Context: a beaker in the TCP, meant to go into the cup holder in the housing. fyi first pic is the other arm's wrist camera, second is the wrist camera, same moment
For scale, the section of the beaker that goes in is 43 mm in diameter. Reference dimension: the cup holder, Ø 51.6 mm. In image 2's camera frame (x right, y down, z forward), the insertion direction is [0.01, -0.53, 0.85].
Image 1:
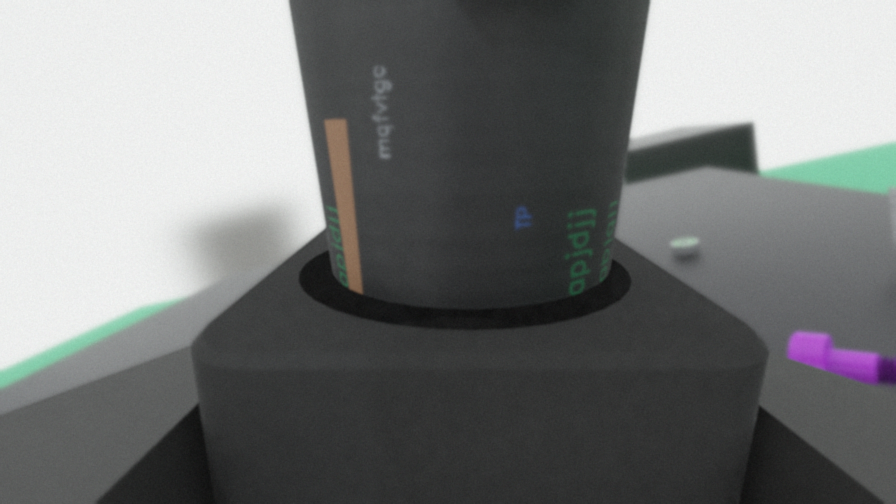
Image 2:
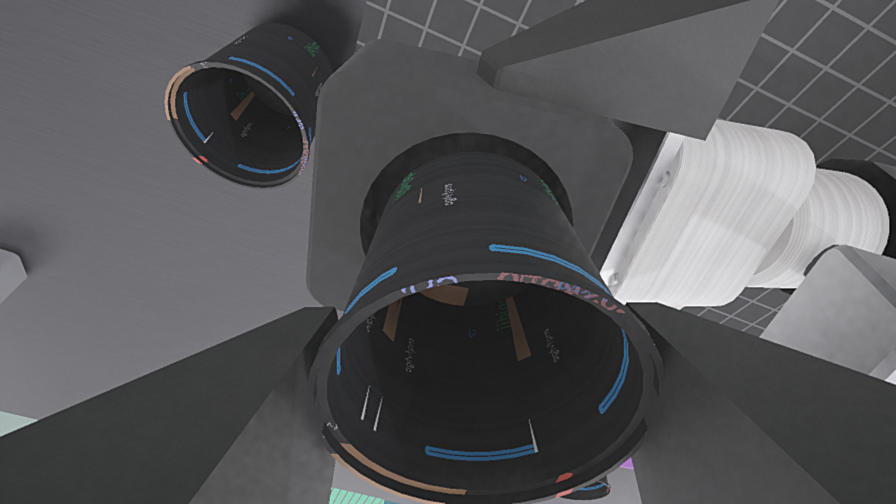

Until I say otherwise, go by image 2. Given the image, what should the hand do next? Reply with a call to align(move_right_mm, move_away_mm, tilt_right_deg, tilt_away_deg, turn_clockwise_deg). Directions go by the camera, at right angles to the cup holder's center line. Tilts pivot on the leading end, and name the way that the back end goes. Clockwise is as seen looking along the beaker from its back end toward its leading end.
align(-1.2, 0.6, 0, -1, 0)
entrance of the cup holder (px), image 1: [462, 263]
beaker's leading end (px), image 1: [469, 256]
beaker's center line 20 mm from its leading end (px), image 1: [468, 128]
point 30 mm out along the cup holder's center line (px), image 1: [464, 67]
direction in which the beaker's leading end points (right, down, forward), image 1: [0.02, 0.96, 0.28]
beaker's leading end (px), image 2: [470, 237]
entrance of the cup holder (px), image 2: [465, 236]
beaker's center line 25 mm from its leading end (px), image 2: [476, 304]
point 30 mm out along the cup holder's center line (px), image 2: [469, 316]
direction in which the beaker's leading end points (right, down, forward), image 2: [0.00, -0.55, 0.83]
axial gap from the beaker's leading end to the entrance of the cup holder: 1.5 mm
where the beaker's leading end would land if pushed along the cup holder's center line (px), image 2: [470, 234]
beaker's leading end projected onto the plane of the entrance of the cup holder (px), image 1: [469, 265]
